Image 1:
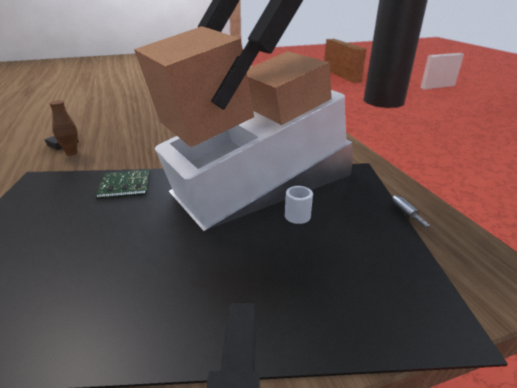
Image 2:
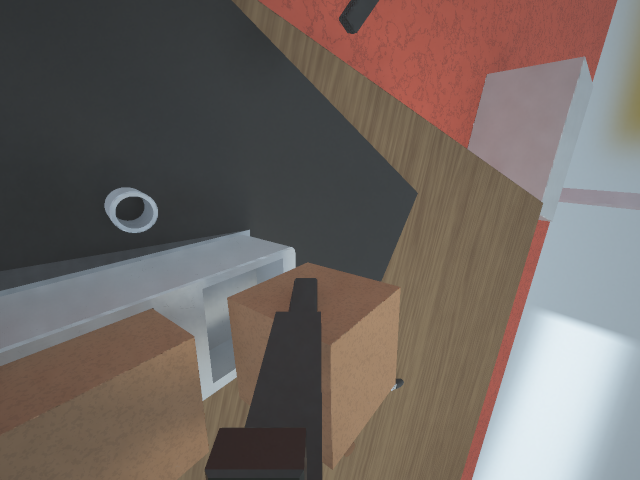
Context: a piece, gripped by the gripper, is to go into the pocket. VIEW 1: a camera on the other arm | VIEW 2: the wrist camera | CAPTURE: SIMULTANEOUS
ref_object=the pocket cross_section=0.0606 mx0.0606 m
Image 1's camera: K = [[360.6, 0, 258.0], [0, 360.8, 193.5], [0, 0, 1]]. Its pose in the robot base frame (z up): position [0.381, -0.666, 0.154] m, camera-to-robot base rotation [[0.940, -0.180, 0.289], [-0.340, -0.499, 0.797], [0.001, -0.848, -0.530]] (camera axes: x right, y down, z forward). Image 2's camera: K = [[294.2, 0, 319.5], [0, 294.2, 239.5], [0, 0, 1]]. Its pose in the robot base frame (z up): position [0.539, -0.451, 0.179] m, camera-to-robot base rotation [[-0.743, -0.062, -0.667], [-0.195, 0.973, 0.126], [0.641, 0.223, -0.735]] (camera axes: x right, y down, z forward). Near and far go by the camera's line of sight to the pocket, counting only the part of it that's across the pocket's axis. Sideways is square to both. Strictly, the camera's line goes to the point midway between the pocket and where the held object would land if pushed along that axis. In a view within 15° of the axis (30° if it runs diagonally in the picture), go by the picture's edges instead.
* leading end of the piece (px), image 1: (205, 119)
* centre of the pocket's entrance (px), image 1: (212, 140)
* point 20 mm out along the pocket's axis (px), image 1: (206, 120)
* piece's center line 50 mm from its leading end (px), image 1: (190, 61)
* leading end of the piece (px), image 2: (276, 324)
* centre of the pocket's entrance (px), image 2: (250, 316)
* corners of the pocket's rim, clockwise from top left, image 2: (202, 289), (282, 258), (285, 335), (213, 383)
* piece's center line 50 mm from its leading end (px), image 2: (346, 357)
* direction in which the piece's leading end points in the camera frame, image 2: [-0.78, -0.15, 0.61]
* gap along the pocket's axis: 21.6 mm
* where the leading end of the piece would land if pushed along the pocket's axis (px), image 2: (251, 312)
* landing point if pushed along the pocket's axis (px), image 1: (212, 141)
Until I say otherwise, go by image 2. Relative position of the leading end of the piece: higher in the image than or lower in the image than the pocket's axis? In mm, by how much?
higher, 2.0 mm
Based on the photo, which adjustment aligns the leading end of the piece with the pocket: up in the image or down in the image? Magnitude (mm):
down, 2.0 mm
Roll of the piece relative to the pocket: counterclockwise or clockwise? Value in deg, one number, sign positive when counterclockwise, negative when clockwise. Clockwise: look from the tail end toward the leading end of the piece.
1
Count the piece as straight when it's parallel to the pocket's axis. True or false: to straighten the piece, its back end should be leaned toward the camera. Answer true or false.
false
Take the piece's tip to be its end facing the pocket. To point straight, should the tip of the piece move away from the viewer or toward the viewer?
toward
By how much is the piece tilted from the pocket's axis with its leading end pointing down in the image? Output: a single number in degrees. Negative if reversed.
0
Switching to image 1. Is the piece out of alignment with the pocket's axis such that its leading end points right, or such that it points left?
left
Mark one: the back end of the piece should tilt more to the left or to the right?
left
